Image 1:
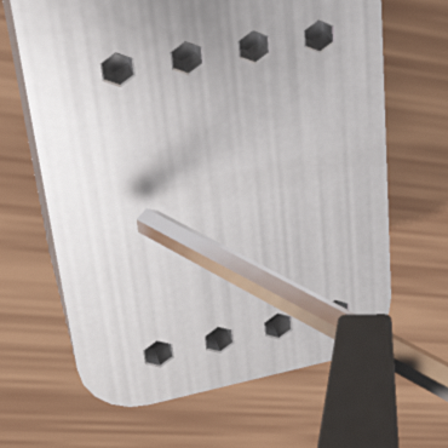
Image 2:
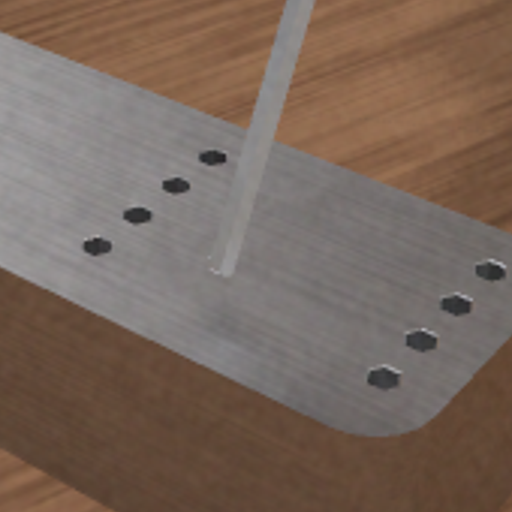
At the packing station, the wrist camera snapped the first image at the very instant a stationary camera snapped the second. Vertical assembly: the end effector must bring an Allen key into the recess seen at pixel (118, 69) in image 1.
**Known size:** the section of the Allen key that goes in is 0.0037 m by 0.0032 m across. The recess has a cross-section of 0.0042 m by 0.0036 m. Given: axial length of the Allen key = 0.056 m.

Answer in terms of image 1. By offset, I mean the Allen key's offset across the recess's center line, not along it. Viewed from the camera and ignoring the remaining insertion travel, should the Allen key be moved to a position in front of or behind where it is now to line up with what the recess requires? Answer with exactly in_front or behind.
in_front
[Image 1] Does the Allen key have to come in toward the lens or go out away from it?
in
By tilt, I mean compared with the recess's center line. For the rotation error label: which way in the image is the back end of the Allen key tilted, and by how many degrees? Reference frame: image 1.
Right, 26°
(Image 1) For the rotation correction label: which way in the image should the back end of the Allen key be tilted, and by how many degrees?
Left, 26°
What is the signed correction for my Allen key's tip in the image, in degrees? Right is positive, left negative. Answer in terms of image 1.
26°
